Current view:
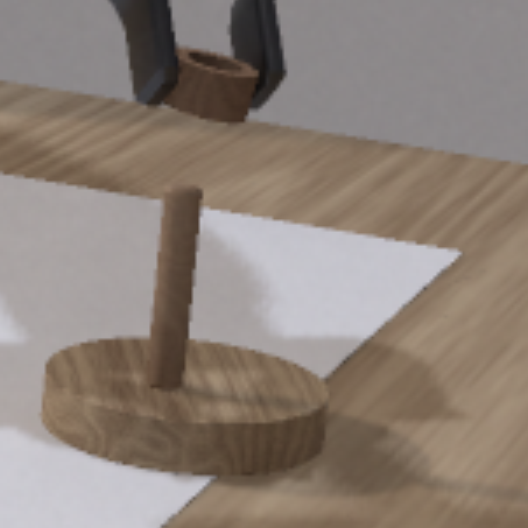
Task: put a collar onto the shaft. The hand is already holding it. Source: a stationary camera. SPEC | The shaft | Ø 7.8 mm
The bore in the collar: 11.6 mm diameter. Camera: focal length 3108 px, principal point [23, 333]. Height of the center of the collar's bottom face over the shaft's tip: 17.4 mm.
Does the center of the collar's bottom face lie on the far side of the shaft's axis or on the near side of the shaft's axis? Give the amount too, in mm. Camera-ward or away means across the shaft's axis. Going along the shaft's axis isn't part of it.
Can't tell exactly from this view: somewhere between 11 mm to the near side and 3 mm to the far side. I'd look again from closer, or from another side.
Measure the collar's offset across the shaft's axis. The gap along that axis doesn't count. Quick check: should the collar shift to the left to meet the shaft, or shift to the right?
It should shift to the left.
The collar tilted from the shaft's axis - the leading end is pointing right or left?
left
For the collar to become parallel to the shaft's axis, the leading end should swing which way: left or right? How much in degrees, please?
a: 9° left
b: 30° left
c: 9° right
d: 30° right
c
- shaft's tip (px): [183, 187]
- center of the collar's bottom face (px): [202, 108]
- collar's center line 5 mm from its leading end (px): [208, 84]
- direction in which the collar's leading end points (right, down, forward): [-0.24, 0.92, 0.30]
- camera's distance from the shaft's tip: 62.8 cm
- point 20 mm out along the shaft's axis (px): [193, 90]
